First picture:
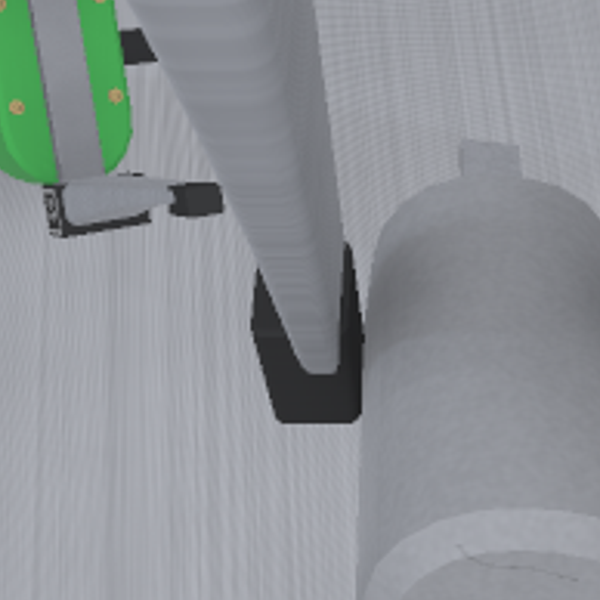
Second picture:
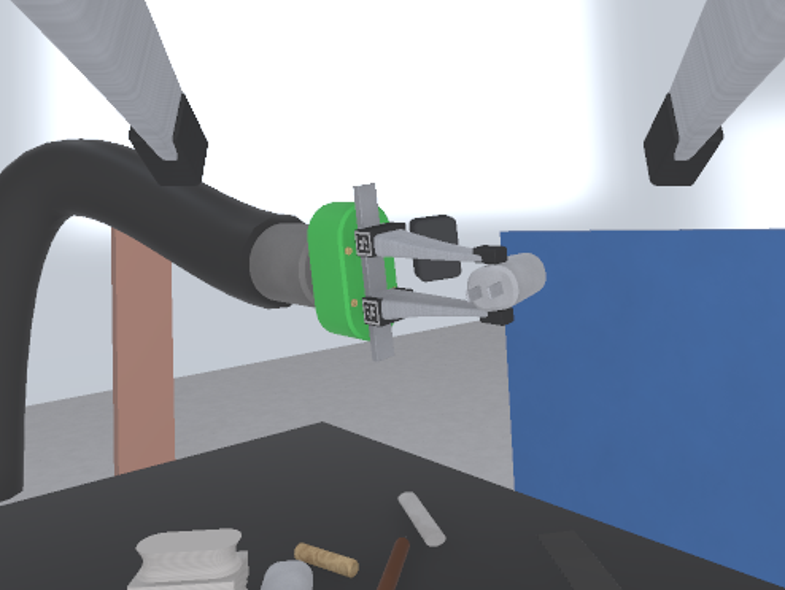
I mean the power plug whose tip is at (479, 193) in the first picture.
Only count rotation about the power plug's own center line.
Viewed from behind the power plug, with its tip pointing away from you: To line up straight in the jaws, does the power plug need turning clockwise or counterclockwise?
Counterclockwise

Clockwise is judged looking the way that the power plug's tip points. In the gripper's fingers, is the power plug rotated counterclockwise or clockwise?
Clockwise

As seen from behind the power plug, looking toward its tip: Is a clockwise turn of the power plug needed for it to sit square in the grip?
No

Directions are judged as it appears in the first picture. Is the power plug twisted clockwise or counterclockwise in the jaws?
Clockwise

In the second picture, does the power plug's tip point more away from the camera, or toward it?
Toward
